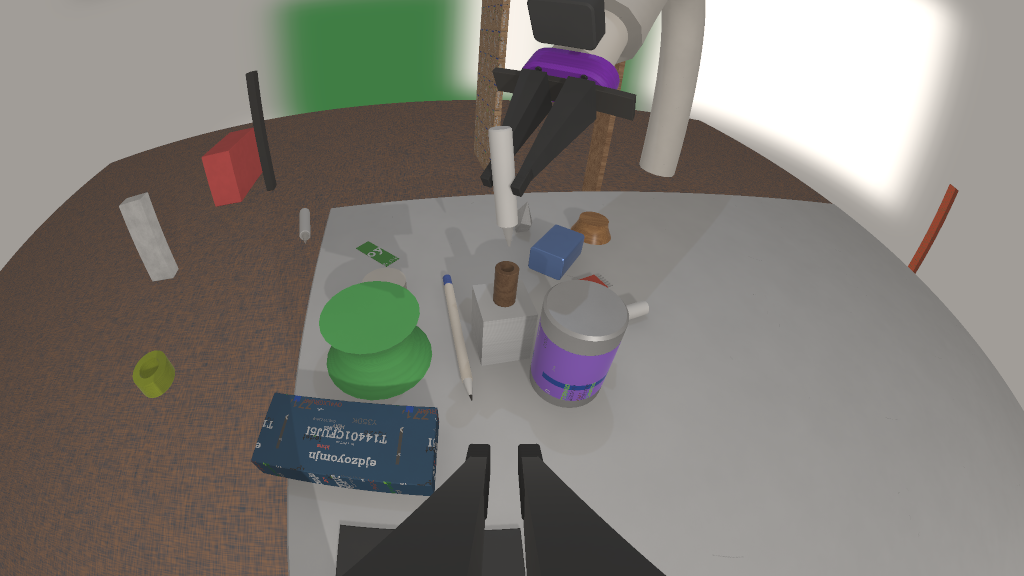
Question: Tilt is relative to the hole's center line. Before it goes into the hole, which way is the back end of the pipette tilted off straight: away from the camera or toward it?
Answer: The back end is tilted 4° away from the camera.

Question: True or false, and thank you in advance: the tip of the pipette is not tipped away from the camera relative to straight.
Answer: True

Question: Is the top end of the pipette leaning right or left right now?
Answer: Left

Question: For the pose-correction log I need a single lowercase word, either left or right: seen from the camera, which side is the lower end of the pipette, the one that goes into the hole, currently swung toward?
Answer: right

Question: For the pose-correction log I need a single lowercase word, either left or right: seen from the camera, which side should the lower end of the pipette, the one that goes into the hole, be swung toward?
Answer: left
